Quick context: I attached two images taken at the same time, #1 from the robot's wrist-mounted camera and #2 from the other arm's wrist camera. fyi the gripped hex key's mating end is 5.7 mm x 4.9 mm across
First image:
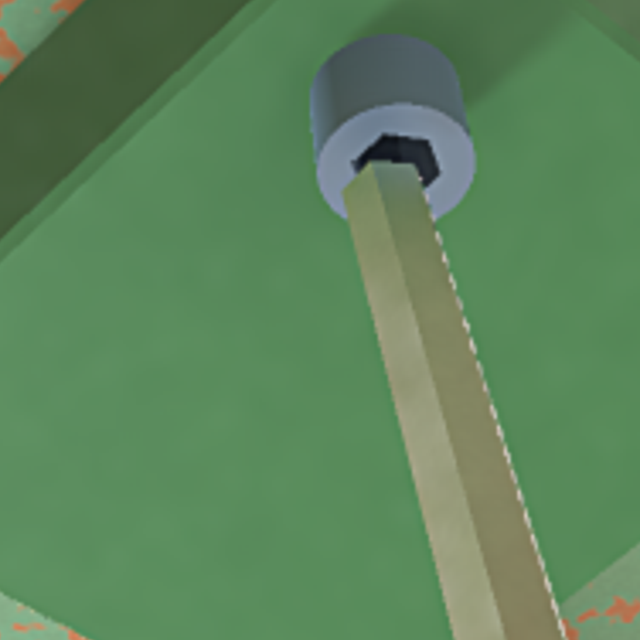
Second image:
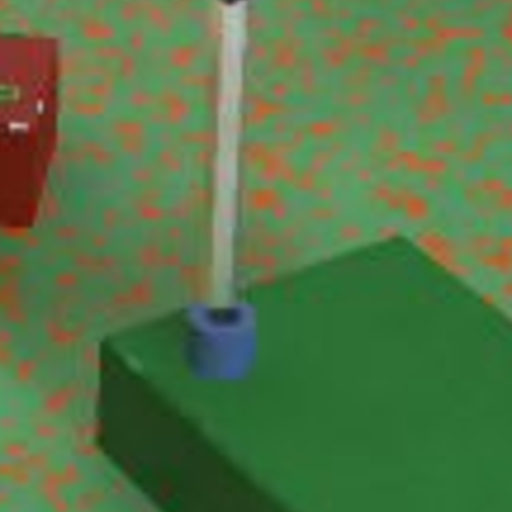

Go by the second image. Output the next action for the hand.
Swing the gripped hex key's back end 3° right and 4° toward the camera, pivoting on its tip. Shift the gripped hex key 0.8 mm right and 1.0 mm away from the camera. Then slide it straight in.
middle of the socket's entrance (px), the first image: [396, 168]
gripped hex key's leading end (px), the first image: [383, 192]
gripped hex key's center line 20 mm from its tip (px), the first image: [444, 404]
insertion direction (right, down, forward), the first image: [-0.11, -0.50, 0.86]
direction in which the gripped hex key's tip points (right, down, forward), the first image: [-0.18, -0.44, 0.88]
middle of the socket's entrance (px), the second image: [221, 314]
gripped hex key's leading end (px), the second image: [217, 300]
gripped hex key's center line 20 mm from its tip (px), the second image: [223, 172]
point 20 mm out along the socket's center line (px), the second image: [234, 194]
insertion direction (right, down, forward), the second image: [-0.04, 0.68, 0.73]
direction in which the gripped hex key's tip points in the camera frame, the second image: [0.00, 0.74, 0.67]
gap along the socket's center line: 3.1 mm
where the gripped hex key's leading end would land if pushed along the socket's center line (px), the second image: [216, 318]
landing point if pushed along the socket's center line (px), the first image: [379, 161]
